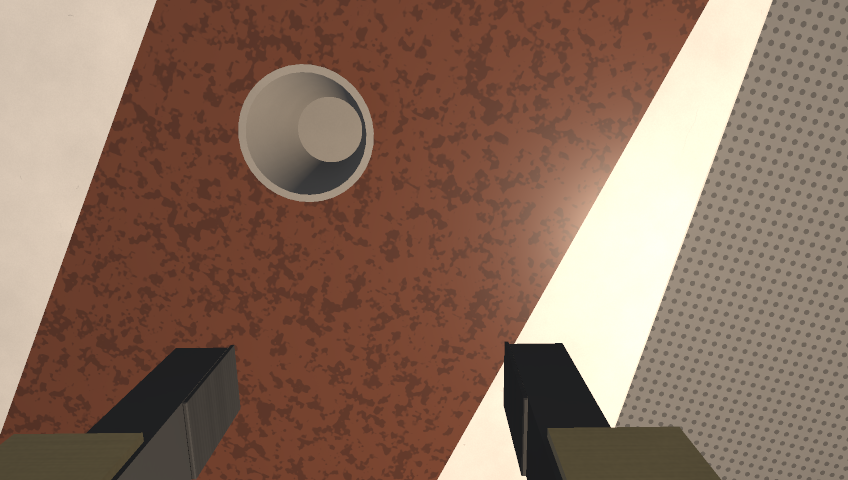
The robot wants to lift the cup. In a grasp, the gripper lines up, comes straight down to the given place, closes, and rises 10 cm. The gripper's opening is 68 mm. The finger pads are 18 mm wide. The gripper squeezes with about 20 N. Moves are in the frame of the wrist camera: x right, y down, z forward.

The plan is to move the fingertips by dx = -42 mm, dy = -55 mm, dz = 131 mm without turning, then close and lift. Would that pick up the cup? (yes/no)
no

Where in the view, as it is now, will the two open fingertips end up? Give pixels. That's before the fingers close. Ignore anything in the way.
[239, 199] and [379, 197]
